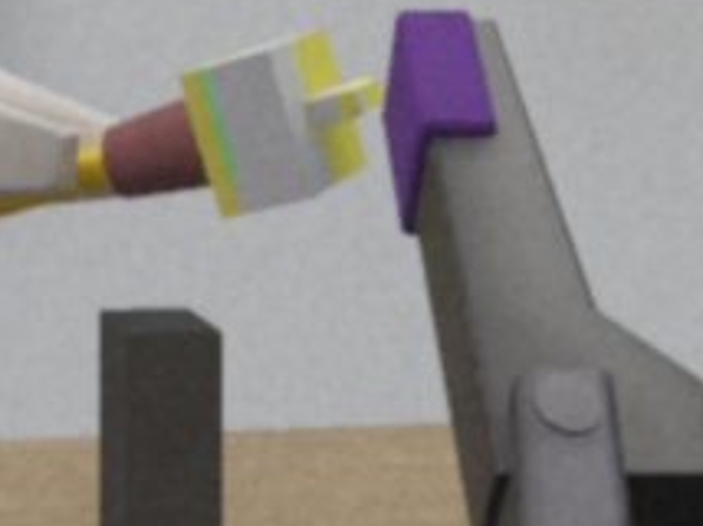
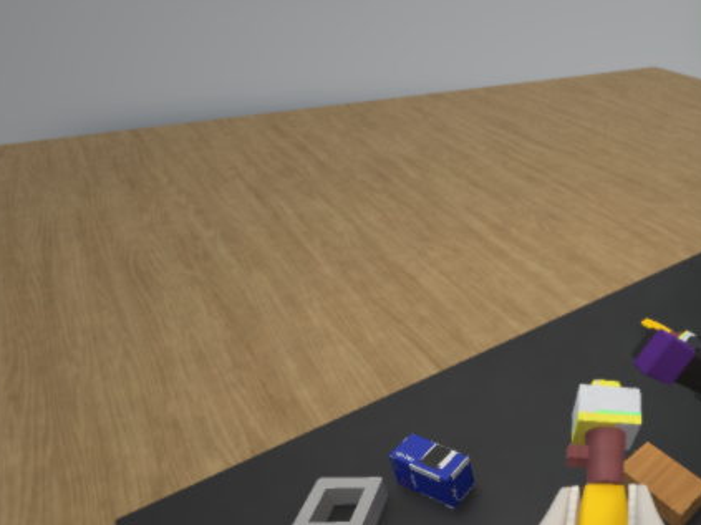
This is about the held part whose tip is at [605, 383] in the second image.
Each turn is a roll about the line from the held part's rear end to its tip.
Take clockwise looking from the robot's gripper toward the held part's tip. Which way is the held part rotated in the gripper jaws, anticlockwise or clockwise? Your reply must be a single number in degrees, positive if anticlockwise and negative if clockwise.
-14.2
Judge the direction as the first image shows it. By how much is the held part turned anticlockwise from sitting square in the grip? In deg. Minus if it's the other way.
14.2
